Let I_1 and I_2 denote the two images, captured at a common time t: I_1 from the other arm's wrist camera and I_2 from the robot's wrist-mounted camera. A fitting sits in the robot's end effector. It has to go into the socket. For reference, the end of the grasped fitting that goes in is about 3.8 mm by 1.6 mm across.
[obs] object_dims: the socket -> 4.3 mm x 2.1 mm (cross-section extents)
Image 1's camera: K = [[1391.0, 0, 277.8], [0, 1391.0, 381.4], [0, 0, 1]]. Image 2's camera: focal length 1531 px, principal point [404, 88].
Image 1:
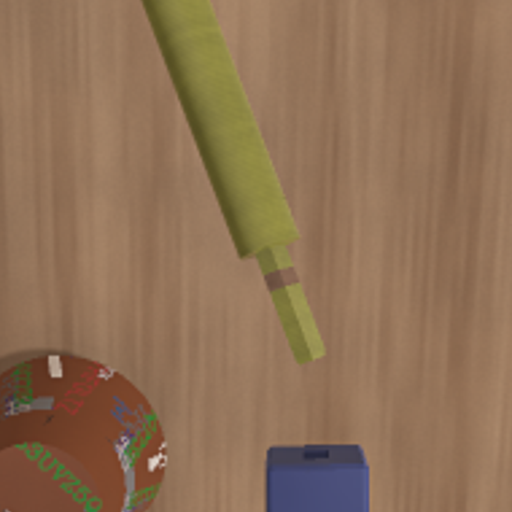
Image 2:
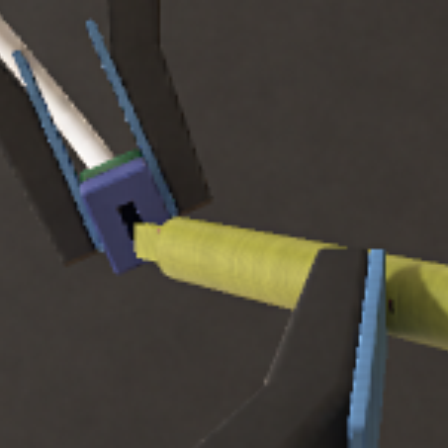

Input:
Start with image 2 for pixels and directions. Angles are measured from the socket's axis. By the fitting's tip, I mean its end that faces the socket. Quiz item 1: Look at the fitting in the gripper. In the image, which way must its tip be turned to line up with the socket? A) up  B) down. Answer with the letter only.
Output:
A
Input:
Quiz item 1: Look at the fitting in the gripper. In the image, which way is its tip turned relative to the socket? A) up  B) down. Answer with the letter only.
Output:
B
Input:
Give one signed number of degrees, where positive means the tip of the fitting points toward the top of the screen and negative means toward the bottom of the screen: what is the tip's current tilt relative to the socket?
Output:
-2
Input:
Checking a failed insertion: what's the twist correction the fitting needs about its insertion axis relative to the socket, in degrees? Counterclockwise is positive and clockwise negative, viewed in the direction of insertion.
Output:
20°
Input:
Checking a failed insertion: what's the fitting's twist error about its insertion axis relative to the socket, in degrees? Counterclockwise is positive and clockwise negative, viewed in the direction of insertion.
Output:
-20°
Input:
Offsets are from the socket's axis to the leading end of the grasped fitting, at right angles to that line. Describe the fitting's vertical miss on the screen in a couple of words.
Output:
Too far down
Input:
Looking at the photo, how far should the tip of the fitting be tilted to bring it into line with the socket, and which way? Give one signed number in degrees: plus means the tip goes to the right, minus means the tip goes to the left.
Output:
20°
